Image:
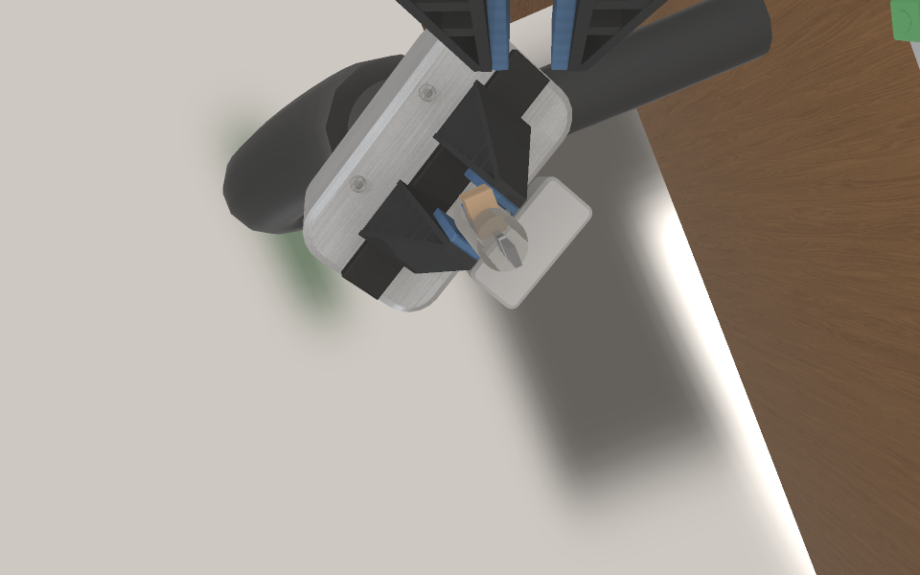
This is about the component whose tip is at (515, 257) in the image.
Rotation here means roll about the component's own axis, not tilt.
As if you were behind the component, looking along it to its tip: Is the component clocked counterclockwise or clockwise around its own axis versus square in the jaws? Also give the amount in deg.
counterclockwise, 29°
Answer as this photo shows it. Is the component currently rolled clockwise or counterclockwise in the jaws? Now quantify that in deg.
clockwise, 29°
